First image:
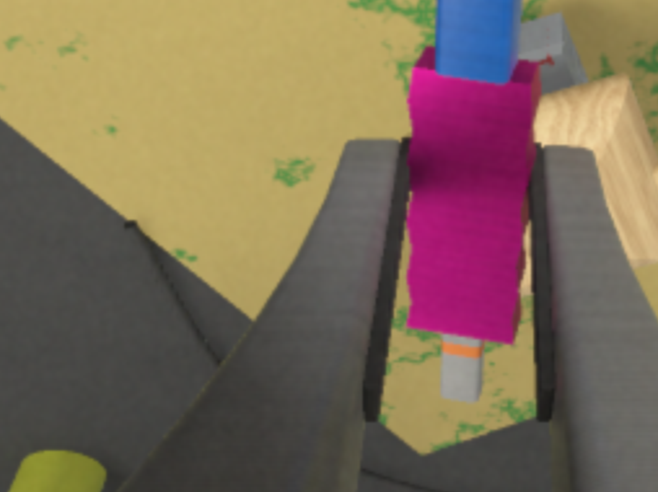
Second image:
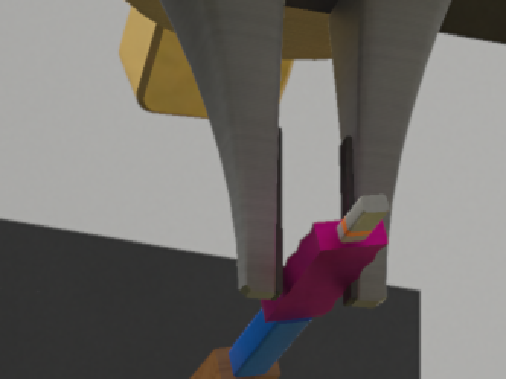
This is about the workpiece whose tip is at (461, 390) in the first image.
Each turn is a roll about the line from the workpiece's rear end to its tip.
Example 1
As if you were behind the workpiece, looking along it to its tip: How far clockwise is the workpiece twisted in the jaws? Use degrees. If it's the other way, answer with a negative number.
12
